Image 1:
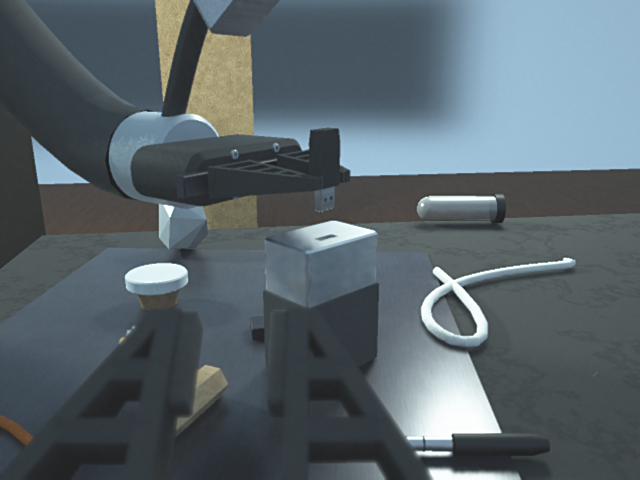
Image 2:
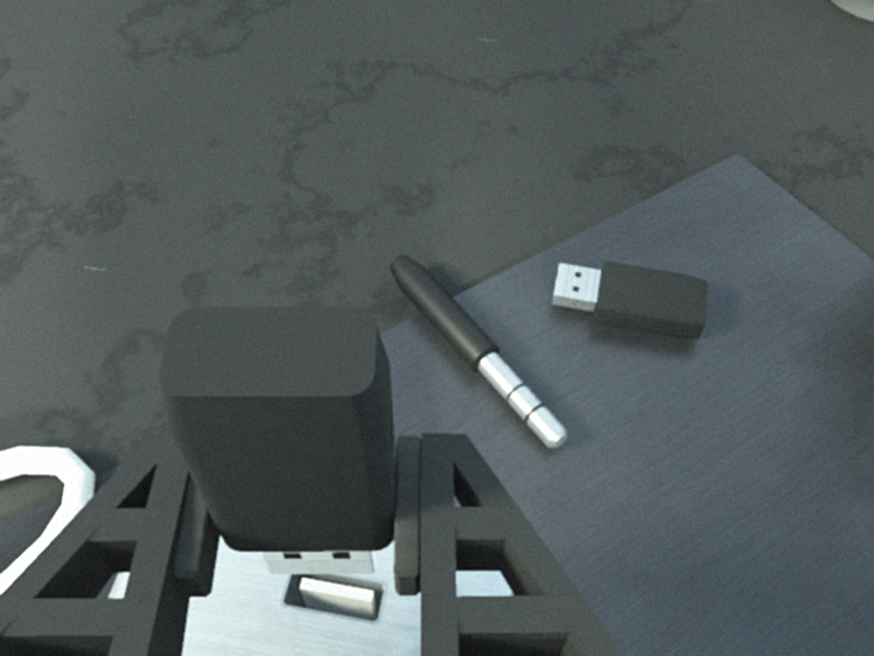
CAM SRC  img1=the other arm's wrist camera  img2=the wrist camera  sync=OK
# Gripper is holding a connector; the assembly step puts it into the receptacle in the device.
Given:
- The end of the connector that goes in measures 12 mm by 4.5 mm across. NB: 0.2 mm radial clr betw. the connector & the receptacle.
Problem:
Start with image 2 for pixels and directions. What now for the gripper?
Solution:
Turn the connector 10.8° clockwise, as seen from its top. Move the connector 1 mm farther from the camera. Then guide it straight in.
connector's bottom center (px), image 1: (324, 209)
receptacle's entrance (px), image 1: (326, 237)
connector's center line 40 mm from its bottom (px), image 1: (324, 131)
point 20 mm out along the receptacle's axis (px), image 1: (326, 200)
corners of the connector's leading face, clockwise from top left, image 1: (314, 210), (327, 206), (334, 207), (321, 211)
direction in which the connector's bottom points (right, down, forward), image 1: [0.00, 0.96, 0.28]
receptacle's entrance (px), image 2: (334, 594)
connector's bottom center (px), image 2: (323, 555)
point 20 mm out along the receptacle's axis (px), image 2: (318, 532)
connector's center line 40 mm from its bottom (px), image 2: (272, 356)
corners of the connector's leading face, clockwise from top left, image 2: (273, 537), (376, 536), (375, 574), (269, 575)
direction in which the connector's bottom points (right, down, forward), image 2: [-0.01, 0.60, 0.80]
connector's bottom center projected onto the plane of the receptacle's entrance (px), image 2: (335, 600)
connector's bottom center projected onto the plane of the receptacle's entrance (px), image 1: (324, 237)
